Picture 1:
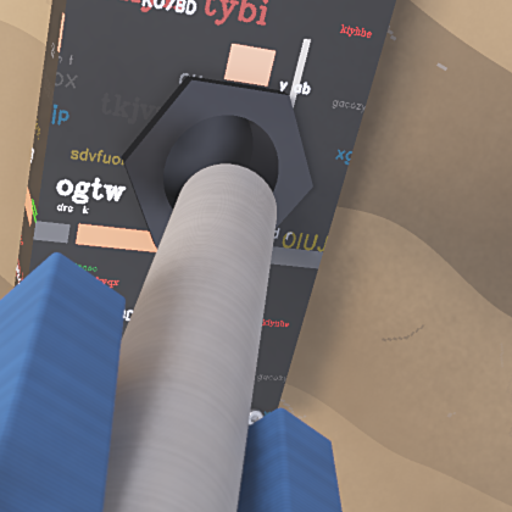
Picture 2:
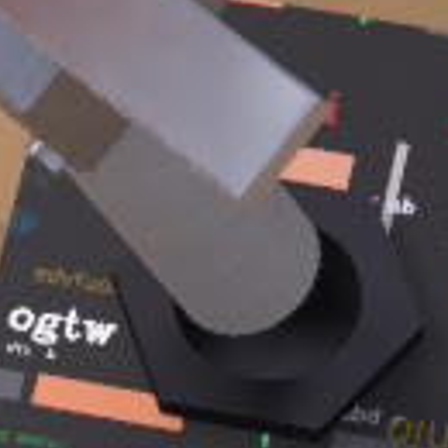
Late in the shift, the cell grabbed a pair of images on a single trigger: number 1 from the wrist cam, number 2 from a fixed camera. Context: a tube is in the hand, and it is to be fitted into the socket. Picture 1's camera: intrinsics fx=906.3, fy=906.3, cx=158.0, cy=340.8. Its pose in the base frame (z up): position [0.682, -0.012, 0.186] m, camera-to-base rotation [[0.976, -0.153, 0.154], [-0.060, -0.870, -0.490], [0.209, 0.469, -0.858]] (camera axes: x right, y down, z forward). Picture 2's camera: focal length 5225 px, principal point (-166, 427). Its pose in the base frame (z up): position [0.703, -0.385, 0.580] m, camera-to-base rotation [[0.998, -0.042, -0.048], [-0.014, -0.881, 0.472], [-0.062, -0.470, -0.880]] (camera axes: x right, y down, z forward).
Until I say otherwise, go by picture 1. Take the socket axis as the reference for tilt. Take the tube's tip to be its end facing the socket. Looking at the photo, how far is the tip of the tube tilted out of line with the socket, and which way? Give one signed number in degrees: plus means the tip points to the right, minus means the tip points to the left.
21°
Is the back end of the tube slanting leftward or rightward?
It slants leftward.
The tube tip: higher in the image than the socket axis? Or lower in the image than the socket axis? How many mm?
Lower, 2.9 mm
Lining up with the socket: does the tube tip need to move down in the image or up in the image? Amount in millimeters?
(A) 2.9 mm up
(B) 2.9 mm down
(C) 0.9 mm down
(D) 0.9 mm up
A
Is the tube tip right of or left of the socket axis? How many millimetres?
Left, 2.4 mm
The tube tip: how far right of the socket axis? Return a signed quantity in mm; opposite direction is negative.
-2.4
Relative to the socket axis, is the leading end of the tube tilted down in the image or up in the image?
Up
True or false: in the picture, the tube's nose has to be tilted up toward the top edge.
False
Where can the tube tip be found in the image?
(226, 212)
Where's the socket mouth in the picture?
(221, 174)
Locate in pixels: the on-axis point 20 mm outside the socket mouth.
(252, 210)
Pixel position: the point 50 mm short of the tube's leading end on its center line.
(189, 351)
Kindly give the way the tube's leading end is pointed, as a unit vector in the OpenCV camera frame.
[0.16, -0.50, 0.85]
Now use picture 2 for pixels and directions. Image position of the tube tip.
(247, 266)
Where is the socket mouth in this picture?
(267, 296)
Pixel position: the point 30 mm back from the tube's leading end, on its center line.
(153, 151)
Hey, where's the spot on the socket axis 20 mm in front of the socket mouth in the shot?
(269, 213)
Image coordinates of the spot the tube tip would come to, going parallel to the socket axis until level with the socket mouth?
(247, 317)
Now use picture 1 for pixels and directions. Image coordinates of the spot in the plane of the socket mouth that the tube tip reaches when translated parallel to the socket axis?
(209, 190)
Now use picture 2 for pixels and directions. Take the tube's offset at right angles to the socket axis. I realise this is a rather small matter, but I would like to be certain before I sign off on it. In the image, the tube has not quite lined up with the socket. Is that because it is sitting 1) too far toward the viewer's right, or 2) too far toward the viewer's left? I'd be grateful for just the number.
2
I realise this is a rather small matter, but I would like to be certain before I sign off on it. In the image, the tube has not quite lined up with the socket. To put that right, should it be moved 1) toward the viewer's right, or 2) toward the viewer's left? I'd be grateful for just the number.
1
